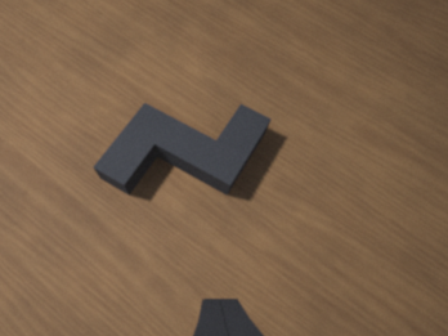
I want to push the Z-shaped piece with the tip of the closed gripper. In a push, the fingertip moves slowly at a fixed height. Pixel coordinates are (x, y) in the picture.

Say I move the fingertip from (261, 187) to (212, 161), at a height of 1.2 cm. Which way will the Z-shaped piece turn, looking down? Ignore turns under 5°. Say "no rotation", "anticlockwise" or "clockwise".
no rotation
